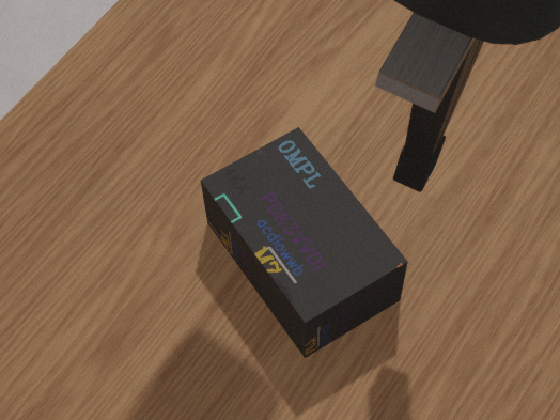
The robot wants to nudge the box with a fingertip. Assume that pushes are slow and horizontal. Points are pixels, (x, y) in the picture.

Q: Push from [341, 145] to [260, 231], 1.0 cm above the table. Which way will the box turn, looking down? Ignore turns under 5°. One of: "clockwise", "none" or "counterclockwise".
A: counterclockwise
